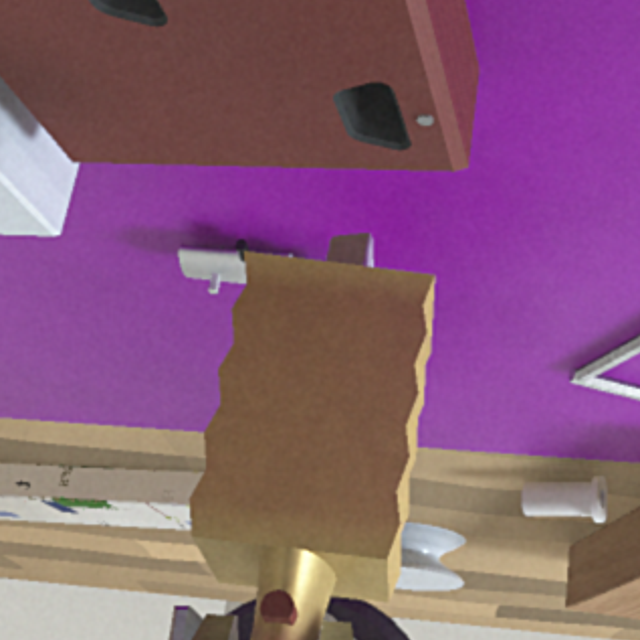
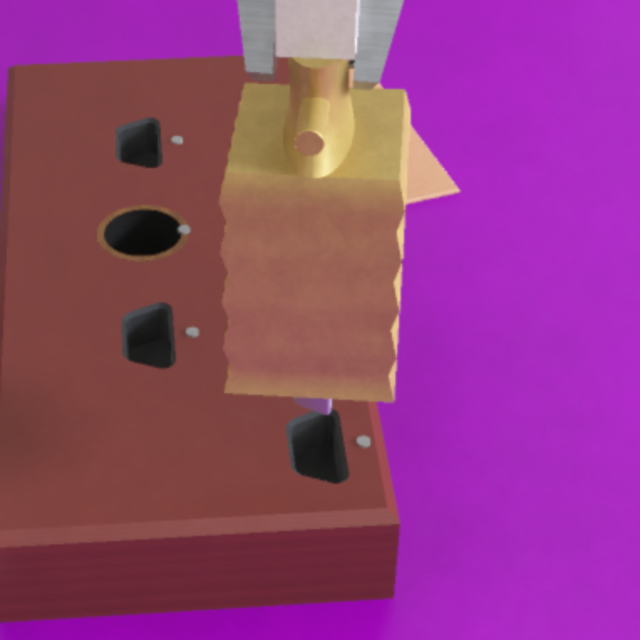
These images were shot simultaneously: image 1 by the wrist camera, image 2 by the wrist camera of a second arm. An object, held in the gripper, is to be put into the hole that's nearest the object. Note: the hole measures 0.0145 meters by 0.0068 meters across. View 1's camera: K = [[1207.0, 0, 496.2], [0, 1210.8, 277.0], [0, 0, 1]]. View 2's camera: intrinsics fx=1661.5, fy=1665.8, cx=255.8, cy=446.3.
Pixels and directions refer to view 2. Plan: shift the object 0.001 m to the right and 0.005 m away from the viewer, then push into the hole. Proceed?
No. Swing the object's back end 3° toward the viewer, pivoting on its tip. Turn it 10° anticlockwise, as seen from its back end. Then make that move, and slide it straight in.
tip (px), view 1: [352, 254]
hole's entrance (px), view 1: [371, 117]
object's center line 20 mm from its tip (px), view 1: [326, 406]
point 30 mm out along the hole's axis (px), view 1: [337, 340]
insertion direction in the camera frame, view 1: [0.09, -0.91, 0.41]
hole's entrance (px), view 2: [316, 445]
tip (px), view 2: [314, 384]
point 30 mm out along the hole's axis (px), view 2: [321, 281]
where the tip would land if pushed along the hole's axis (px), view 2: [311, 471]
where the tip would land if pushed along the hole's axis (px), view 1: [370, 139]

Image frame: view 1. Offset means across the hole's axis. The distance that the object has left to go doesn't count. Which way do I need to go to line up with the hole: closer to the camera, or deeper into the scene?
Closer to the camera.
